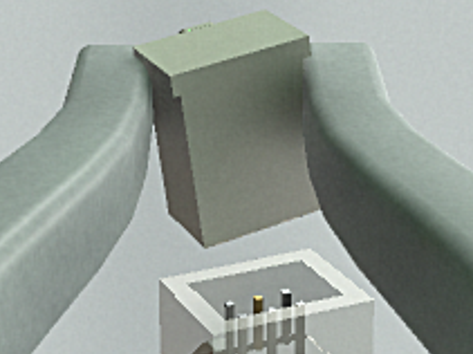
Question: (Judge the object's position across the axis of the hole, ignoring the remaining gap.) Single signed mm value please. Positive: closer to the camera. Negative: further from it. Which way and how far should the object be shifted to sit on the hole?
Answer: 1.3
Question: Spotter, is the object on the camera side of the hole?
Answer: No
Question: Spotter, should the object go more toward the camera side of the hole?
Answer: Yes
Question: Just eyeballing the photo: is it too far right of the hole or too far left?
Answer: It's too far left.
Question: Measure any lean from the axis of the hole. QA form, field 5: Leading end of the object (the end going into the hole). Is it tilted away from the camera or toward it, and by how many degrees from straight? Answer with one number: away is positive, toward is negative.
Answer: 5°
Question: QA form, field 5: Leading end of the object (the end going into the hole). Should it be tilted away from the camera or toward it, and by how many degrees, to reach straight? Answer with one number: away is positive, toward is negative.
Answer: -5°
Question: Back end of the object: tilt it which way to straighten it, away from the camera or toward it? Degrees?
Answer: Away from the camera, 5°
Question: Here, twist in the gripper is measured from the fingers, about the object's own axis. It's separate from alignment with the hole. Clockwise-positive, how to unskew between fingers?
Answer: +24°
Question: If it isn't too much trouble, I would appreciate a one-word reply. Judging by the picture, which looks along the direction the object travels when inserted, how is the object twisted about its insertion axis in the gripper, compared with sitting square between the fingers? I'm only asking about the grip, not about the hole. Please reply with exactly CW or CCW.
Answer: CCW
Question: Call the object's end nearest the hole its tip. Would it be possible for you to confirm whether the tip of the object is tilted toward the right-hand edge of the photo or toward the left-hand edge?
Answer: It is tilted toward the right-hand edge.
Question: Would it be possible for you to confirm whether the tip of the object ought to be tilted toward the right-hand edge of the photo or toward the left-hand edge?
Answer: It ought to be tilted toward the left-hand edge.
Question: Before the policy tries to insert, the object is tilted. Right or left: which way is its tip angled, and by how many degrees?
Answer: Right, 7 degrees
